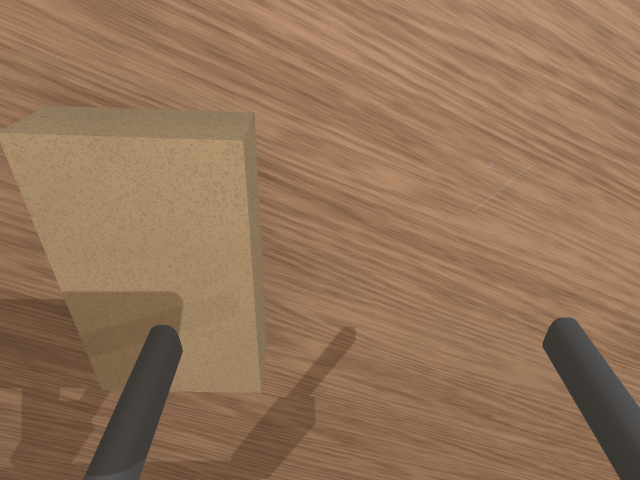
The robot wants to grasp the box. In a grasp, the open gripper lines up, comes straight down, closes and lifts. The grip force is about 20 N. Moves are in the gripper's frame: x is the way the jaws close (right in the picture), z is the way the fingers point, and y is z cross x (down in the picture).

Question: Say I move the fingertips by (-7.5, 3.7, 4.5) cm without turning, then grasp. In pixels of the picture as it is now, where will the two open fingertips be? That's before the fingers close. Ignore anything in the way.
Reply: (44, 321) and (277, 317)

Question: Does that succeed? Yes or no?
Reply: No
